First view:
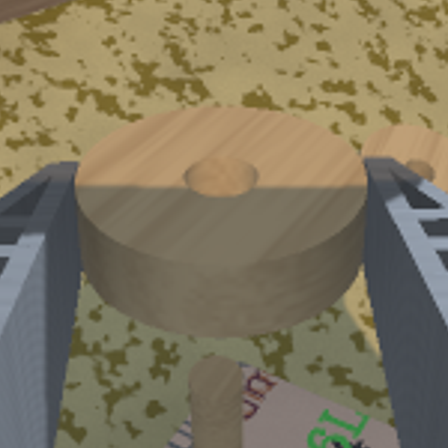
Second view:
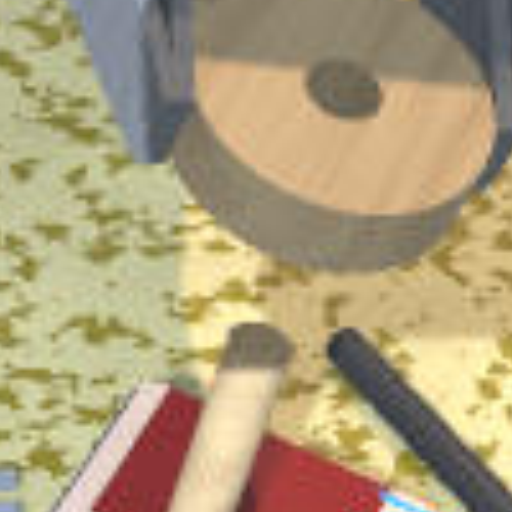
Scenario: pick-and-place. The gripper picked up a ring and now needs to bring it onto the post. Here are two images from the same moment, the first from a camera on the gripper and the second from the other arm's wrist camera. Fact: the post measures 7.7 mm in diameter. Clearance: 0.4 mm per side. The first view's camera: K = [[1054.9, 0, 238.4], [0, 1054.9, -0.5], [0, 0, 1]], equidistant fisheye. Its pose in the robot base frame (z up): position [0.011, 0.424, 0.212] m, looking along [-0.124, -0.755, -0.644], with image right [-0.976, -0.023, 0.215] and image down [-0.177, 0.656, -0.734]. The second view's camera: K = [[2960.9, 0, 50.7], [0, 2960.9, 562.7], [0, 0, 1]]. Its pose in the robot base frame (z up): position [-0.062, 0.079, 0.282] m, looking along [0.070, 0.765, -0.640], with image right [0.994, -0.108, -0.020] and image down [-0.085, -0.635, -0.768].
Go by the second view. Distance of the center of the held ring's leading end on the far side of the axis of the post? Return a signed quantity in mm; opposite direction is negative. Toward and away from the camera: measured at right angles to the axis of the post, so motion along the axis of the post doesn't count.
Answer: 0.1
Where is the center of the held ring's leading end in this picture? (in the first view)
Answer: (221, 247)
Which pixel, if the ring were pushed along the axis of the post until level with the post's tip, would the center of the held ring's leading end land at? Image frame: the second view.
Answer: (249, 340)
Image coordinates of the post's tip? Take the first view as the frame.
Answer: (216, 377)
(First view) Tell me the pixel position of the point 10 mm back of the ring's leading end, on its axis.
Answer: (221, 177)
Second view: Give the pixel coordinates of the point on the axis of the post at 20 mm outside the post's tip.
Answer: (307, 210)
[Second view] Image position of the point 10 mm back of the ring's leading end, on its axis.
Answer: (343, 91)
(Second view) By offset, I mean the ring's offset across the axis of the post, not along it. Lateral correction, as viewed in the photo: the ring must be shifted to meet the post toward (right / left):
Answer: Right
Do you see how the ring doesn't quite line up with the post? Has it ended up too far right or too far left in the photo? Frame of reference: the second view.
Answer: It's ended up too far left.
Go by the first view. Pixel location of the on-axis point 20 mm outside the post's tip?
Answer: (213, 285)
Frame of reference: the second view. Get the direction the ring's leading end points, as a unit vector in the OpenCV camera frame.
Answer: [-0.22, 0.53, 0.82]
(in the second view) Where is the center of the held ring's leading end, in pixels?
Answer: (315, 152)
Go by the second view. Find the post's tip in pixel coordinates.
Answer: (260, 344)
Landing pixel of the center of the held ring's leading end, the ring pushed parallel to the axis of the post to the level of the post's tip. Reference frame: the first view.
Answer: (224, 380)
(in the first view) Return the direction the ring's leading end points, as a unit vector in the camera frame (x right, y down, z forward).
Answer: [0.00, 0.92, 0.39]
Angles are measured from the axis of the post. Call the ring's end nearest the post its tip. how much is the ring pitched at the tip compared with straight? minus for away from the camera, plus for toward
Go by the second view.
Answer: -10°
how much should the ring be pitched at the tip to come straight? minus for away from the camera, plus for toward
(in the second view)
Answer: +10°
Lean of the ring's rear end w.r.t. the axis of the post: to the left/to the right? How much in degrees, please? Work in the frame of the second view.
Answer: Right, 4°
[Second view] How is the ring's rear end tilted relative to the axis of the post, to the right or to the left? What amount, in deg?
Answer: Right, 4°
